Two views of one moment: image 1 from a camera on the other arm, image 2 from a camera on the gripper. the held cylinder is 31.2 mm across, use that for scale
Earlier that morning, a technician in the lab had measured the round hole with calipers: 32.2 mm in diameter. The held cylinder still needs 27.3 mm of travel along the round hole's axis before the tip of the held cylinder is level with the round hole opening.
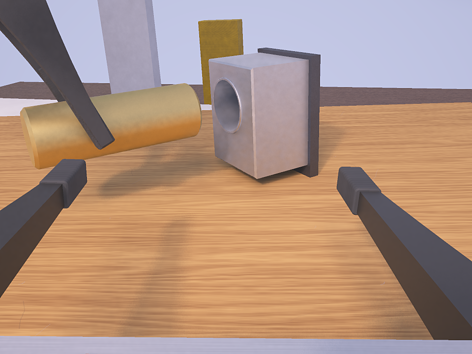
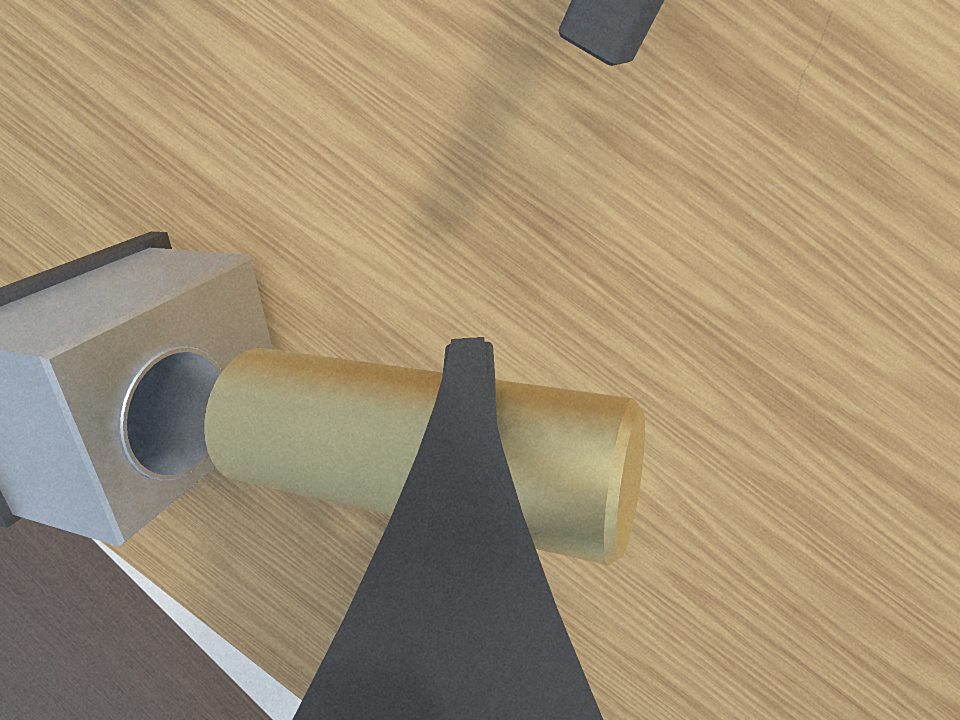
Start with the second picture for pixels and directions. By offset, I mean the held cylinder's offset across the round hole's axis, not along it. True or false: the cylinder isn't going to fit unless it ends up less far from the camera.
False
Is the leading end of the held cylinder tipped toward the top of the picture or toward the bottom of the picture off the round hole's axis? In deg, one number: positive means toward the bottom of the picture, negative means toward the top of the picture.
0
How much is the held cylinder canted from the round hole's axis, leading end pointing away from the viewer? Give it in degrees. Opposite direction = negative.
0
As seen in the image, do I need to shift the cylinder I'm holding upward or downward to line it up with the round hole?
downward
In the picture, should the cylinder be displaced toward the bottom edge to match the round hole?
Yes
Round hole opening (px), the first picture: [226, 106]
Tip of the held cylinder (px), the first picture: [191, 109]
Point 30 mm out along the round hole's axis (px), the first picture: [182, 114]
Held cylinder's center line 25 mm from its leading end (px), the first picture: [150, 117]
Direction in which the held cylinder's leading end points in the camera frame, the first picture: [0.86, -0.23, 0.46]
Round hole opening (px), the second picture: [180, 413]
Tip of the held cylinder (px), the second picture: [249, 412]
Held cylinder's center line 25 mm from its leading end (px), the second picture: [338, 429]
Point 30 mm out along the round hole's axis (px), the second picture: [274, 431]
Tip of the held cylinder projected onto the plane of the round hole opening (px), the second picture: [162, 397]
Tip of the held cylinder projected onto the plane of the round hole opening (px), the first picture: [231, 102]
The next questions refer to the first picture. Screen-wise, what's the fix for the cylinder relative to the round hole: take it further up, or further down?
Take it further down on the screen.
